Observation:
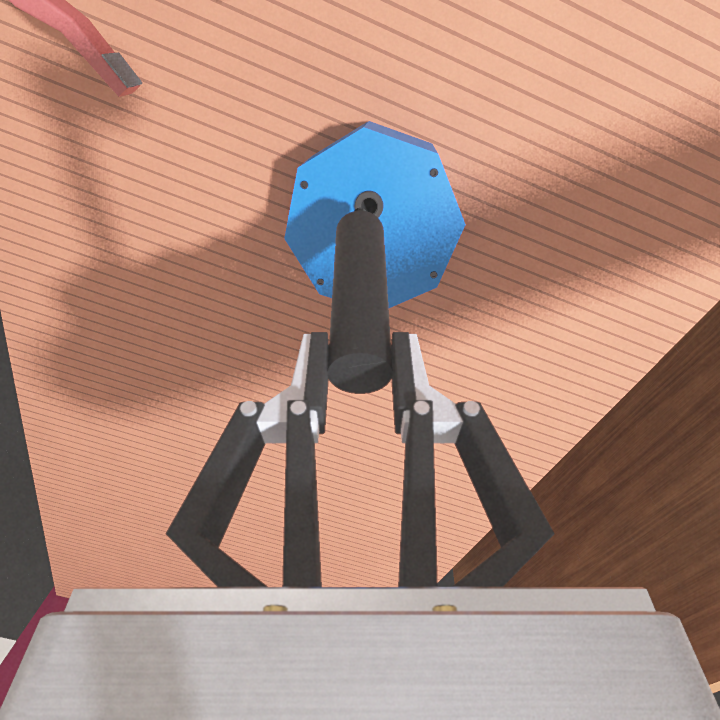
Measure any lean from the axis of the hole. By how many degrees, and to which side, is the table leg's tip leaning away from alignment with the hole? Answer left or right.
4 degrees, left

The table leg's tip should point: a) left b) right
b

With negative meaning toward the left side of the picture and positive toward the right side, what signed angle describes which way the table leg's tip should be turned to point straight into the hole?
+4°

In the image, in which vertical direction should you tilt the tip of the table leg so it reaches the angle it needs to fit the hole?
Down

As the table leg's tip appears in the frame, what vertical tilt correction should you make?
Tip tilted down

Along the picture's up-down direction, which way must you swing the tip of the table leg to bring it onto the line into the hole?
Downward

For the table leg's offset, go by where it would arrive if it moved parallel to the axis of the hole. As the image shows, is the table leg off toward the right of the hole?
No

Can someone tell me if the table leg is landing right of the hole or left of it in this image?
It's landing left of it.
